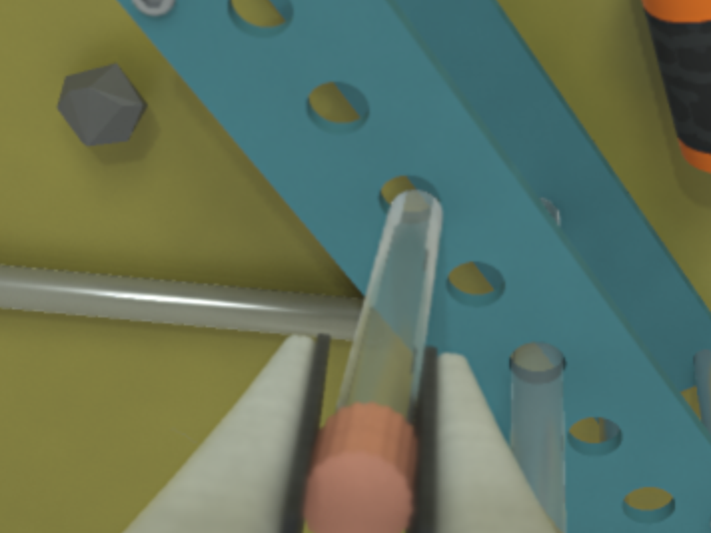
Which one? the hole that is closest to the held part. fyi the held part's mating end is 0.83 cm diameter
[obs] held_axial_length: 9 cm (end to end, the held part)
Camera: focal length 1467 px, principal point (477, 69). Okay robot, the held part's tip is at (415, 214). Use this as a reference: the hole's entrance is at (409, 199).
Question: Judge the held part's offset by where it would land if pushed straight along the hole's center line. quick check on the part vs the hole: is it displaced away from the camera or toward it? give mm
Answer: away from the camera, 1.5 mm
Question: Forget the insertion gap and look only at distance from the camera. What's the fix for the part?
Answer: Move it toward the camera.
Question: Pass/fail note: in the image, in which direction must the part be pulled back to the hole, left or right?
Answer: Left
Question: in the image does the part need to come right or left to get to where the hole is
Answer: left
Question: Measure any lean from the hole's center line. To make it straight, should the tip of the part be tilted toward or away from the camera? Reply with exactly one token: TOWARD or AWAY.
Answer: TOWARD
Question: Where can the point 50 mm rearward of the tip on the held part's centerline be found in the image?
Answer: (390, 338)
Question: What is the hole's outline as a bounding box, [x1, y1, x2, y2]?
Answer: [378, 175, 439, 223]
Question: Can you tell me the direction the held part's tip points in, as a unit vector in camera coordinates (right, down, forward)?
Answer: [0.02, -0.20, 0.98]
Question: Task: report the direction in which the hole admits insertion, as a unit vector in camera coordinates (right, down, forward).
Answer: [0.04, -0.53, 0.85]
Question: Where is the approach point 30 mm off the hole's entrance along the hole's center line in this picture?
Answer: (392, 334)
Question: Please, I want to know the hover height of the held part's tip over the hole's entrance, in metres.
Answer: 0.0015 m
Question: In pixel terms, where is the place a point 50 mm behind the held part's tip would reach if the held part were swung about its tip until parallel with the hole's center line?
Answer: (387, 463)
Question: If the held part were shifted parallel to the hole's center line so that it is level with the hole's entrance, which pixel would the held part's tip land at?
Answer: (416, 208)
